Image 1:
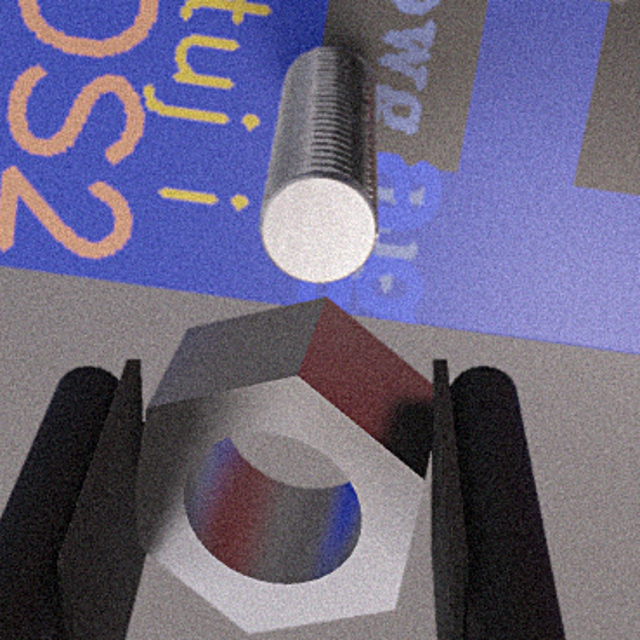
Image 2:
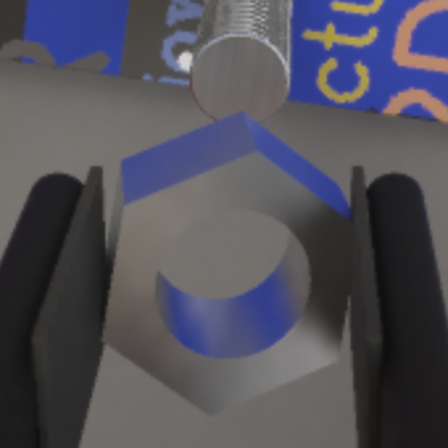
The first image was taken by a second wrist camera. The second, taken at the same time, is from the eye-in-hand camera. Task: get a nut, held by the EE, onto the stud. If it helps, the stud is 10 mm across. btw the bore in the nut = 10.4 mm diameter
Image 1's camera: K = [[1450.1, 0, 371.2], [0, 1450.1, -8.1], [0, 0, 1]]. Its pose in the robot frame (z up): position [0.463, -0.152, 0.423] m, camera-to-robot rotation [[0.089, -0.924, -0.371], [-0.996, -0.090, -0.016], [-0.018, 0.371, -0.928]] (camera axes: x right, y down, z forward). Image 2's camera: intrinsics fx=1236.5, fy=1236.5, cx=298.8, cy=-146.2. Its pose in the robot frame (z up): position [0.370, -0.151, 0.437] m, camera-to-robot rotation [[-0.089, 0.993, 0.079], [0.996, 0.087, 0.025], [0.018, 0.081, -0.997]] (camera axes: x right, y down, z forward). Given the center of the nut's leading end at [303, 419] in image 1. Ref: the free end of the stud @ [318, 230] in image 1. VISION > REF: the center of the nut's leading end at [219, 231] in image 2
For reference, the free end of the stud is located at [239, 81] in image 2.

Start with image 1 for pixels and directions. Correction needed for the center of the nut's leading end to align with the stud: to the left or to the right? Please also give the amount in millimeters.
0.0 mm

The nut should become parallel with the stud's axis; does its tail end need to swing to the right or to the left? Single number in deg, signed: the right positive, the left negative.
9

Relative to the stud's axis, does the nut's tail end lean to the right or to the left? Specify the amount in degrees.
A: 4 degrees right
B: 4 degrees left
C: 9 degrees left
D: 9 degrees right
C

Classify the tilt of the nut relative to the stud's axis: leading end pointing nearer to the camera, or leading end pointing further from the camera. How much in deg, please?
6 degrees nearer

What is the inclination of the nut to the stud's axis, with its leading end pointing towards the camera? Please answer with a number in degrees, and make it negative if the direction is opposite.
6
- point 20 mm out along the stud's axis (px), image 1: [308, 351]
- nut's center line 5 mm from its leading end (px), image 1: [285, 470]
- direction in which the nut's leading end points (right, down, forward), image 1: [0.17, -0.33, 0.93]
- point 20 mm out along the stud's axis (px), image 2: [227, 177]
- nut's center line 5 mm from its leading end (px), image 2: [227, 261]
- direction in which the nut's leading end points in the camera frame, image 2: [-0.17, -0.12, 0.98]
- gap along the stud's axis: 28.5 mm
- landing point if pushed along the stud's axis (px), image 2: [238, 81]
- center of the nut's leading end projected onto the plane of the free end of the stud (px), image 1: [319, 230]

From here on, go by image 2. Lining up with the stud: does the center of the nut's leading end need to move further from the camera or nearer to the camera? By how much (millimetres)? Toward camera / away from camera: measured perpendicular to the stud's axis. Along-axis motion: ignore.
0.0 mm

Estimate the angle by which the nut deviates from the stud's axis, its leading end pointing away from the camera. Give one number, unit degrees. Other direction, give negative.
6

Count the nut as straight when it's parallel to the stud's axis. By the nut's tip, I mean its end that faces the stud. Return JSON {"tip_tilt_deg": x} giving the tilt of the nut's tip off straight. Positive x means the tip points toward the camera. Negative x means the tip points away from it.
{"tip_tilt_deg": -6}

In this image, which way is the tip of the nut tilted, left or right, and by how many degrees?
Left, 9 degrees
